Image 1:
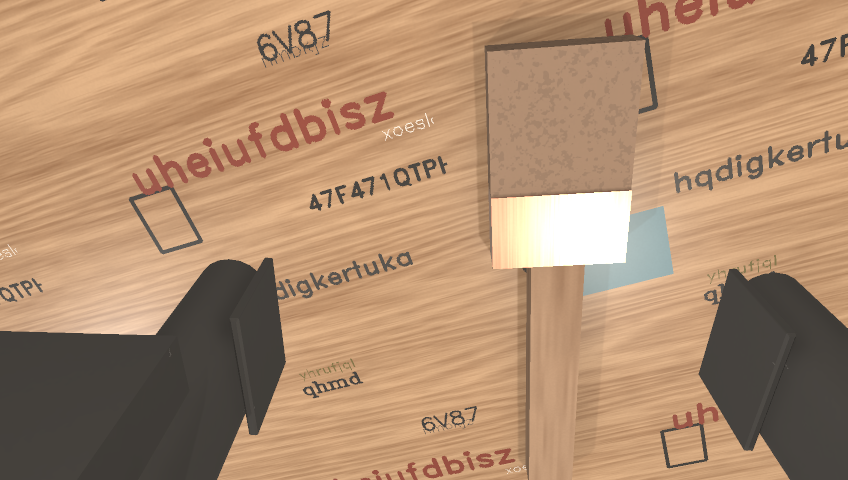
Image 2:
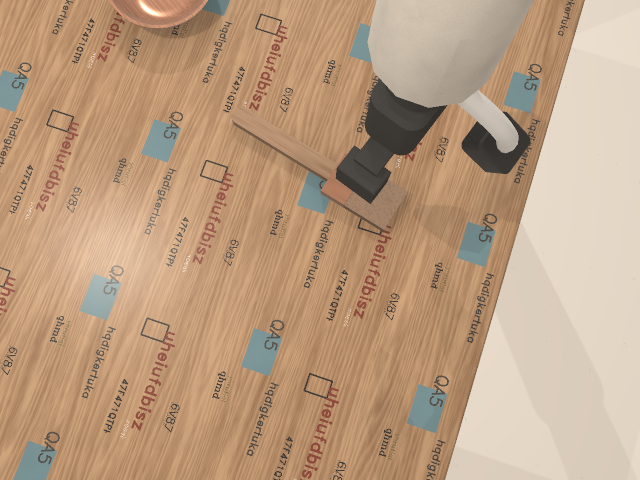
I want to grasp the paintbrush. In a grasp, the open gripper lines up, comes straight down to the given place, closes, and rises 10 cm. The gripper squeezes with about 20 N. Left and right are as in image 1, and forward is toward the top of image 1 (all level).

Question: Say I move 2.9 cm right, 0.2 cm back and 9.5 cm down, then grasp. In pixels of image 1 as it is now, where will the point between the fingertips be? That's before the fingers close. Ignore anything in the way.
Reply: [561, 154]

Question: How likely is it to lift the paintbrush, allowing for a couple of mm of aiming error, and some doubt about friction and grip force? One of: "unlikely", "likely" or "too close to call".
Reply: likely

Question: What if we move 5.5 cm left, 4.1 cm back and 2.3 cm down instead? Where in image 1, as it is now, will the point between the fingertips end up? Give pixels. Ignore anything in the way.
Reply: [250, 398]

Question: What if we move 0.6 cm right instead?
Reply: [529, 318]

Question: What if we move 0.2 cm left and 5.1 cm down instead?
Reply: [470, 200]

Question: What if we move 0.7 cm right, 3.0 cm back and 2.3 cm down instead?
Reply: [507, 368]

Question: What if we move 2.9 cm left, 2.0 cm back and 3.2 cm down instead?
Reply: [358, 310]

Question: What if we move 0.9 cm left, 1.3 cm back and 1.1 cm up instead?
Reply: [438, 416]

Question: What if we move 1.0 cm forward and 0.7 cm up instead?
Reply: [501, 292]
